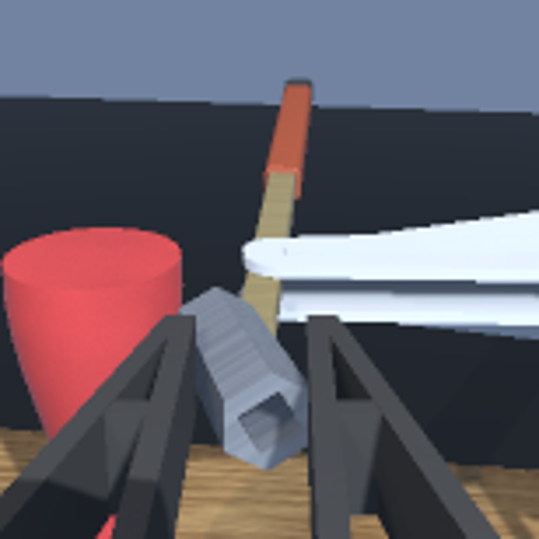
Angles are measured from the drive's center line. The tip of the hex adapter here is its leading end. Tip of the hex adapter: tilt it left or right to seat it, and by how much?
Right by 17°
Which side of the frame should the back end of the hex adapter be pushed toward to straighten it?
Left
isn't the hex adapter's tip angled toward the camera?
no
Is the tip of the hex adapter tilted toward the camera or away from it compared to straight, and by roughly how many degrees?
Away from the camera, 11°
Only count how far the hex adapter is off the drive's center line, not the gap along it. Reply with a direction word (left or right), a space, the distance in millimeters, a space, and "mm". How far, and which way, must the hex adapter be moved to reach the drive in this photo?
right 7.1 mm
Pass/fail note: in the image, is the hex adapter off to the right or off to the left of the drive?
Off to the left
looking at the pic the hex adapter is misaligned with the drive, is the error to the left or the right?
to the left
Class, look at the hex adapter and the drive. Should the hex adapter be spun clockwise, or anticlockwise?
clockwise
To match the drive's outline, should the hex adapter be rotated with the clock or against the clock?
with
